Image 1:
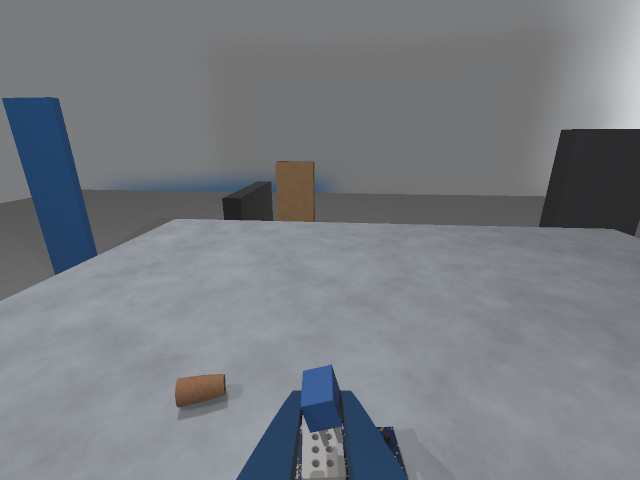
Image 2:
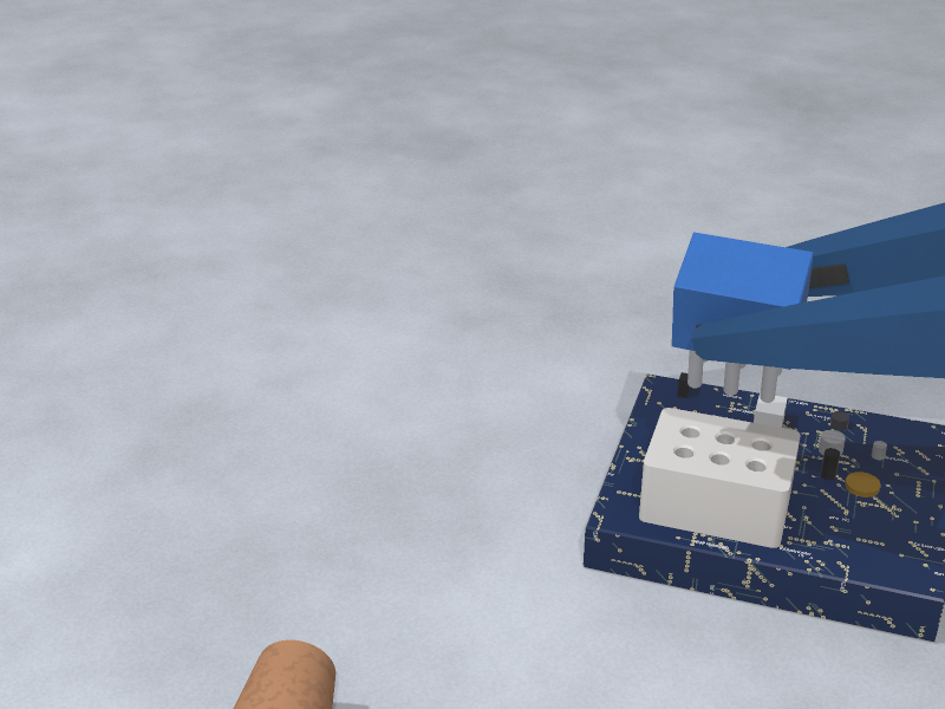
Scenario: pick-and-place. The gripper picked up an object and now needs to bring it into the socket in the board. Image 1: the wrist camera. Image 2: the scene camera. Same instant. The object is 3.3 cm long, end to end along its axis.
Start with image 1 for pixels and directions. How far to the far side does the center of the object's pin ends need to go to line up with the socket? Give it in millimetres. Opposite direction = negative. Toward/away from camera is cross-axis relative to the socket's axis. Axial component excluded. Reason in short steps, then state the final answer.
Image 1: tip at (332, 428), socket at (322, 449)
Image 2: tip at (734, 376), socket at (723, 447)
Let g be the gap along the axis, d the offset away from image 1's camera, and s the offset to the right in image 1
s ≈ 5.7 mm
In image 1 it looks 9.5 mm out along the axis: 0.61 g + 0.79 d - 0.02 s = 9.5
In image 2 it looks 0.6 mm across the axis (right is positive): -0.99 d + 0.15 s = 0.6
Solving: g = 15.4 mm, d = 0.3 mm
=> -0.3

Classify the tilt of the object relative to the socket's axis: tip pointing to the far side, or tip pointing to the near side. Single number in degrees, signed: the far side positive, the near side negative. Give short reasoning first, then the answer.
Tip at (332, 428)
30 mm back along its center line: (318, 388)
If it were straight, that would be at (333, 386)
The difference has a component of 0.6 px to the near side
At about 1.44 px/mm, that's 0.6 / 1.44 = 0.4 mm
Its upper end leans asin(0.4 / 30) = 1° that way, so its tip points to the far side
=> 1

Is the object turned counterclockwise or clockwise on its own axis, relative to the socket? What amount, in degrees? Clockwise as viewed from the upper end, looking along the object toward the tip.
2° clockwise

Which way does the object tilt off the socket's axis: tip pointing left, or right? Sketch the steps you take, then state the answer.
Tip at (332, 428)
30 mm back along its center line: (318, 388)
If it were straight, that would be at (333, 386)
The difference has a component of 15.0 px left
At about 1.87 px/mm, that's 15.0 / 1.87 = 8.0 mm
Its upper end leans asin(8.0 / 30) = 15° that way, so its tip points right
=> Right

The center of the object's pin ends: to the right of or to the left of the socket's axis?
Right
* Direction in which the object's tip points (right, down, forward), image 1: [0.27, 0.91, 0.31]
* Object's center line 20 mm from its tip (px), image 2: (740, 313)
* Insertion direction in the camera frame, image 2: [0.00, 0.84, 0.54]
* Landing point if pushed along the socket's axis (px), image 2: (727, 433)
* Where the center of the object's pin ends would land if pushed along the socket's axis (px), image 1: (332, 448)

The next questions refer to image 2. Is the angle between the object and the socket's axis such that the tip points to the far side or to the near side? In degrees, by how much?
15° to the far side

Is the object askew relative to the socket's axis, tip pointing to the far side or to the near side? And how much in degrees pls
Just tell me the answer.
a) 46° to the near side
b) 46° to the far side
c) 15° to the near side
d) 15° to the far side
d
